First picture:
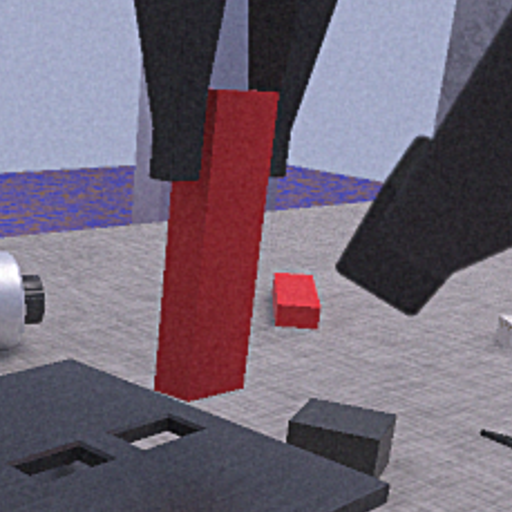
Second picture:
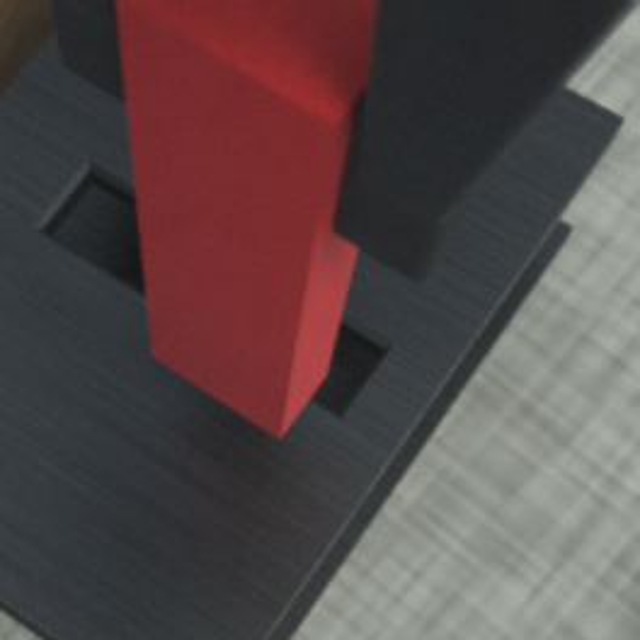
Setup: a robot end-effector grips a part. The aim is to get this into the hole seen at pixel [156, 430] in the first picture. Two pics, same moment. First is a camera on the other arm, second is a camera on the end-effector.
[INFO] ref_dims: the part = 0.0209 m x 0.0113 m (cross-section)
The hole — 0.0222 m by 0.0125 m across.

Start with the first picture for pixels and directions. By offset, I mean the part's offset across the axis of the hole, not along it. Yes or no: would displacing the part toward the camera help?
No
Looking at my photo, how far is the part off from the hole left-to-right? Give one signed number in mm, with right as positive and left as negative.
+9.9 mm
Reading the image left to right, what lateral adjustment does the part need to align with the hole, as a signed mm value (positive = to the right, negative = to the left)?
-9.9 mm
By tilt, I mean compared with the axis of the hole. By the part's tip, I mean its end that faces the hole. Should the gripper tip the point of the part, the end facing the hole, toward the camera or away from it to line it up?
Away from it
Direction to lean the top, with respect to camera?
Toward the camera.
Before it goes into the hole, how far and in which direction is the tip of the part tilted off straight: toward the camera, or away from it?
3° toward the camera
